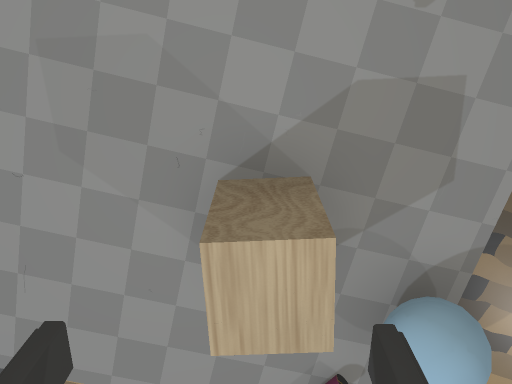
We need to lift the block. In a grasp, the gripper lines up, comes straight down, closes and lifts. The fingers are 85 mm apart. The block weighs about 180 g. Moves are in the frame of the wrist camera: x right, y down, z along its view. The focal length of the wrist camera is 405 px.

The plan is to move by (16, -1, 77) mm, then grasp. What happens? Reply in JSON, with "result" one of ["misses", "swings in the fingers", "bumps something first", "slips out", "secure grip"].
{"result": "secure grip"}

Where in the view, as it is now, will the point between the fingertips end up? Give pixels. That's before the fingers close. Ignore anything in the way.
(269, 281)
